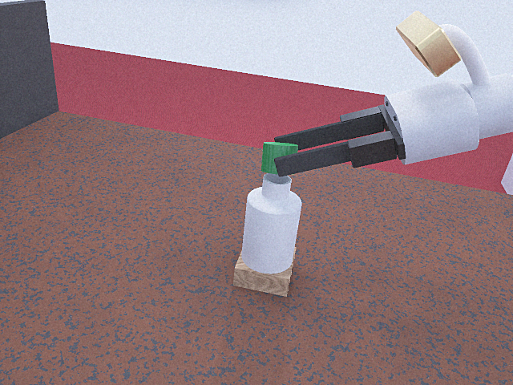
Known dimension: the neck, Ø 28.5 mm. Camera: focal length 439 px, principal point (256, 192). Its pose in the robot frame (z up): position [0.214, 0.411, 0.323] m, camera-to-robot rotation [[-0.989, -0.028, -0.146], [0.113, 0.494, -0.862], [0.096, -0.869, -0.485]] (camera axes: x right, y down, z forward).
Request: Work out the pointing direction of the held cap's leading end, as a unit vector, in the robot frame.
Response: [0.02, 0.30, -0.95]
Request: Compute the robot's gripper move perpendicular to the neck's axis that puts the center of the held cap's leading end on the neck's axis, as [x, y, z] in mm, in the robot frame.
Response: [0.1, 0.3, 0.0]
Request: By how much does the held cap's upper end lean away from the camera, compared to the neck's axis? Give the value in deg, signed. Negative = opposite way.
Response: 18
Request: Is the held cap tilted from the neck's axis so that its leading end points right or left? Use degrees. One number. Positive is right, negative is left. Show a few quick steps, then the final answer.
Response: Leading end at (278, 171)
20 mm back along its center line: (280, 151)
If it were straight, that would be at (280, 153)
The difference has a component of 1.0 px left
At about 1.02 px/mm, that's 1.0 / 1.02 = 1.0 mm
Its upper end leans asin(1.0 / 20) = 3° that way, so its leading end points right
Answer: 3
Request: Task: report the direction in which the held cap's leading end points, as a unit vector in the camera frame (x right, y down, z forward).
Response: [-0.07, 0.98, 0.20]
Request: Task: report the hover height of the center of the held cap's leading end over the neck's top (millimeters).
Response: 7.0 mm
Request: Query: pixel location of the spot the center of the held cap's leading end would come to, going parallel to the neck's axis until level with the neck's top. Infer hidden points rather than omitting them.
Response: (277, 178)
